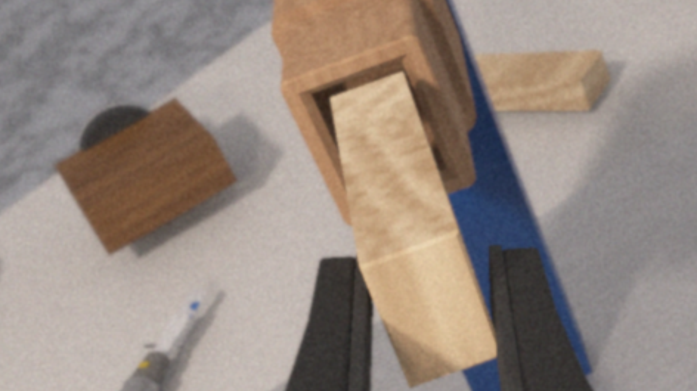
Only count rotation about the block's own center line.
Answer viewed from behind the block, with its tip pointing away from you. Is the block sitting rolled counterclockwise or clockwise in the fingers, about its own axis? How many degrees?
16.1 deg counterclockwise
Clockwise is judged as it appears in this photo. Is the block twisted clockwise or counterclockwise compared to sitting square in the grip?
counterclockwise
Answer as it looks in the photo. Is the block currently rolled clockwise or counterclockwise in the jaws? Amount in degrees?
16.1 deg counterclockwise
